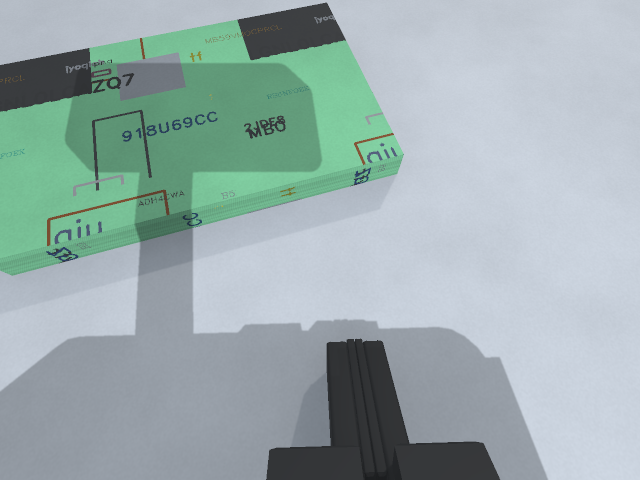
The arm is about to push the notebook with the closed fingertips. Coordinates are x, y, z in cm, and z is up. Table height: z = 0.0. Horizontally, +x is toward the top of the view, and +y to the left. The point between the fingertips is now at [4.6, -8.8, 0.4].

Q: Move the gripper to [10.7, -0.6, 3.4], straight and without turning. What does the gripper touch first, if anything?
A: Nothing
